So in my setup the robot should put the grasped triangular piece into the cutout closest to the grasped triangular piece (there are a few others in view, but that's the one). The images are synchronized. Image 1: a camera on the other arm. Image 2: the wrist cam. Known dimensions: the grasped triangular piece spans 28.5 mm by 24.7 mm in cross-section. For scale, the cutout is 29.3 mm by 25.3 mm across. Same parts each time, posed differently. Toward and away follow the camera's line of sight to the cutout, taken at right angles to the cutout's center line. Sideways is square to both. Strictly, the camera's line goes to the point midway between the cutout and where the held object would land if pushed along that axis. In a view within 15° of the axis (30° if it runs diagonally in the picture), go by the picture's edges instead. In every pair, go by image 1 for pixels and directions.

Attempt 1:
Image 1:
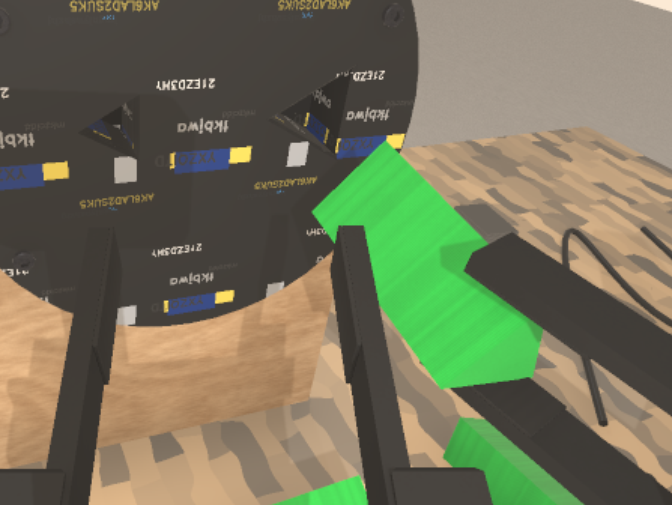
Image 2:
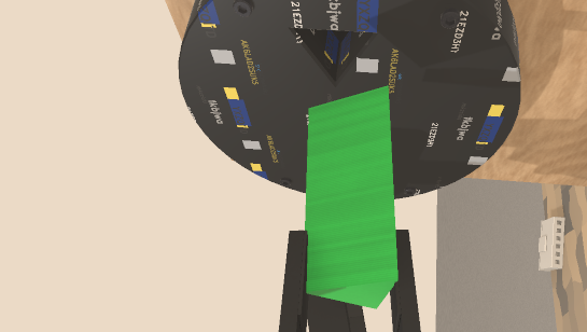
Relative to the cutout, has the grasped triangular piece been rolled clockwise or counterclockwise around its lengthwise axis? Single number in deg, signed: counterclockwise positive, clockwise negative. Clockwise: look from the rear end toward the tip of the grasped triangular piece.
+21

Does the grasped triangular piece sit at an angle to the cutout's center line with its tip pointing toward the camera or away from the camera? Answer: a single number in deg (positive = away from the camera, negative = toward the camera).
-3

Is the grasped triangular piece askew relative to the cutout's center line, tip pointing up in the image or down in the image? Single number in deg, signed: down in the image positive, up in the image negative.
-4
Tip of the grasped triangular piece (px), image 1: (362, 189)
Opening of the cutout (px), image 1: (321, 116)
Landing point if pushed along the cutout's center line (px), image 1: (317, 147)

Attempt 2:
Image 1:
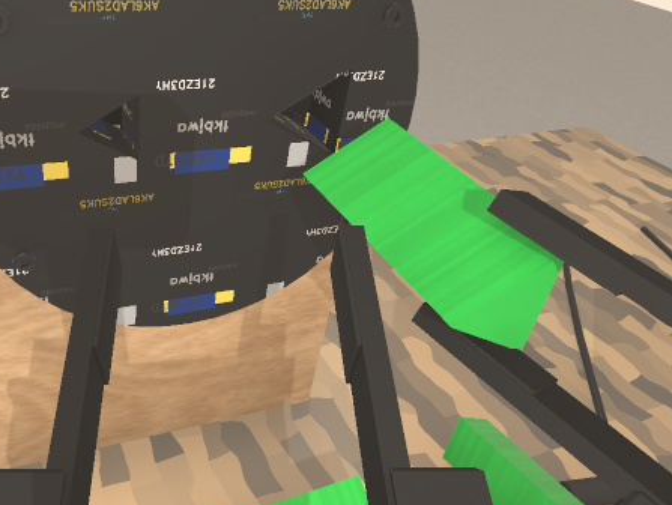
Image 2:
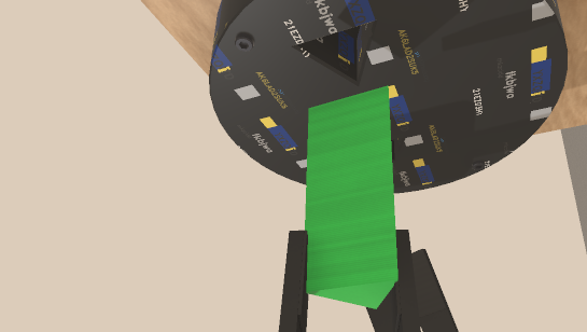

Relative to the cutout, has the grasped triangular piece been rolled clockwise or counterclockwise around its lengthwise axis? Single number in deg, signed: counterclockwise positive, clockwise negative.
+1

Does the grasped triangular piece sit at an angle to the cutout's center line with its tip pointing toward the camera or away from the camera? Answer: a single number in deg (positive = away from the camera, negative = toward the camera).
-2
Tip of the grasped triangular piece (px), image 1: (353, 166)
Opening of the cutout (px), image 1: (321, 116)
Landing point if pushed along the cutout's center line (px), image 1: (312, 129)

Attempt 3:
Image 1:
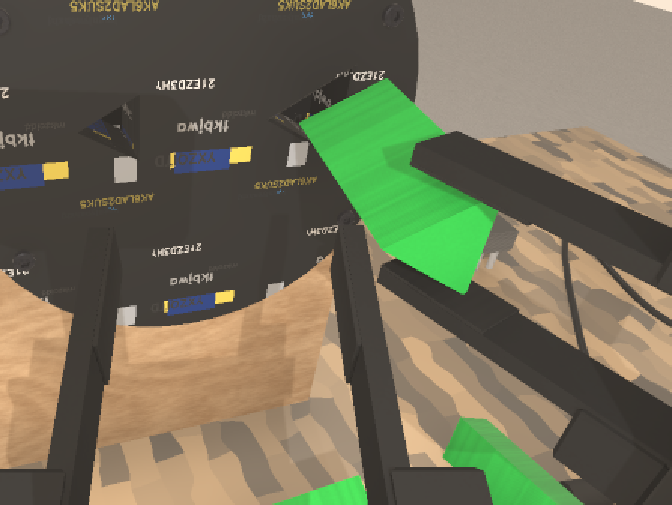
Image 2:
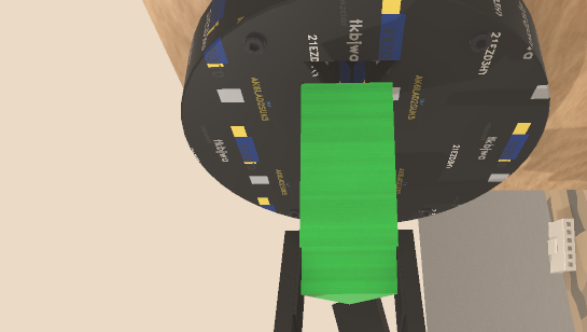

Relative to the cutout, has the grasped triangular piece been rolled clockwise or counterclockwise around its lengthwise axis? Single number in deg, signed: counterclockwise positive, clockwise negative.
0

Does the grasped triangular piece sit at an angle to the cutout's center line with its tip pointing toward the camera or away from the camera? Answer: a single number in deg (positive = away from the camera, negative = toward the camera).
+8

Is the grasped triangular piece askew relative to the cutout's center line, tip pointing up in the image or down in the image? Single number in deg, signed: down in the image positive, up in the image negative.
-6
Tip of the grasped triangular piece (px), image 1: (350, 123)
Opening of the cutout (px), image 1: (321, 116)
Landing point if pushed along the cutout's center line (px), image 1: (334, 109)

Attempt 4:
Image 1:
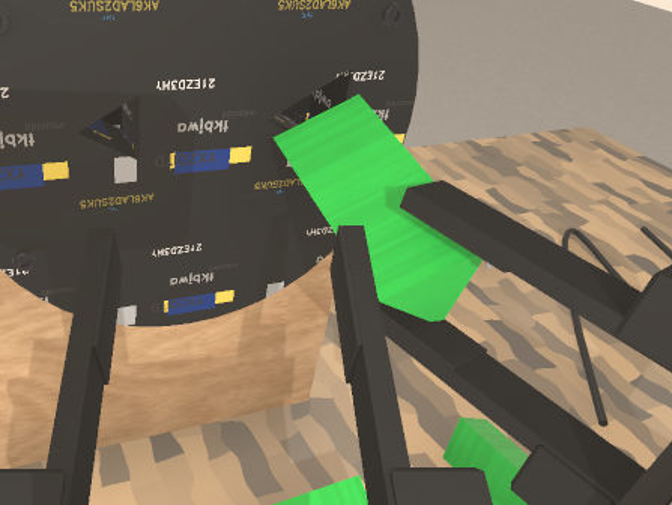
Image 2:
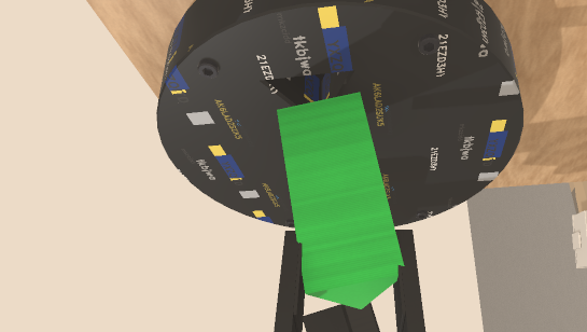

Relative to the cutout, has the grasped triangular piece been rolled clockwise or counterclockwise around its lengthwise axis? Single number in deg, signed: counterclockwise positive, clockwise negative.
-2

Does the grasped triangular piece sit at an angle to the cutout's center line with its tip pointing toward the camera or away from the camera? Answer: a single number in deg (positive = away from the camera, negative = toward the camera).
-7

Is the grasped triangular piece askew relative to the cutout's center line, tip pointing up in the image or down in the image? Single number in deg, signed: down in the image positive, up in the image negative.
-8
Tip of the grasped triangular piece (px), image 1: (321, 135)
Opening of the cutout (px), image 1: (321, 116)
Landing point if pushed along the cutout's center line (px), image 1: (310, 126)

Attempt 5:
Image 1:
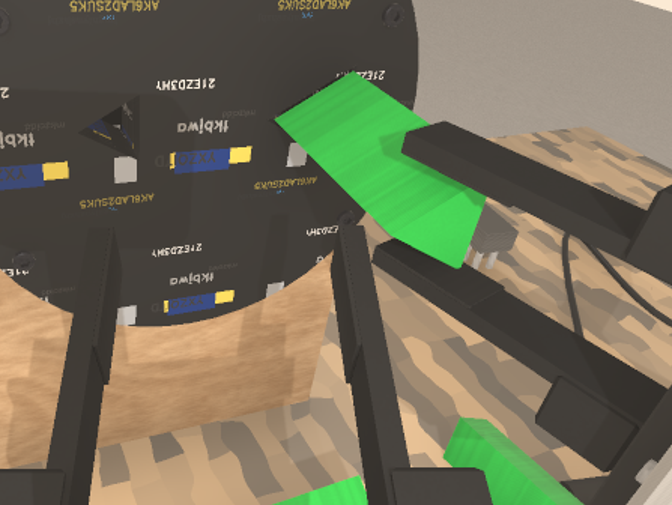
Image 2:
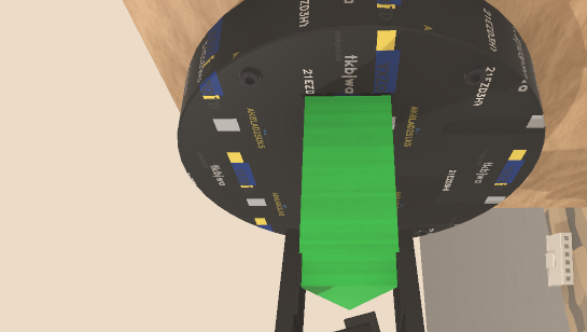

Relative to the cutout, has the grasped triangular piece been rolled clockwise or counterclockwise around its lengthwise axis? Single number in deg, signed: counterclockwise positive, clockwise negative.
0

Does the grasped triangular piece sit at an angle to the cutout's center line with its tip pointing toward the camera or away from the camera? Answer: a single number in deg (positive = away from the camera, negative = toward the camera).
0

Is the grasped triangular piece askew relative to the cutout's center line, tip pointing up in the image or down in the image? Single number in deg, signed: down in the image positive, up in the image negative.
0
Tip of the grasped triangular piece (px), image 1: (321, 116)
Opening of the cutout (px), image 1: (321, 116)
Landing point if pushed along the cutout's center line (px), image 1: (321, 116)
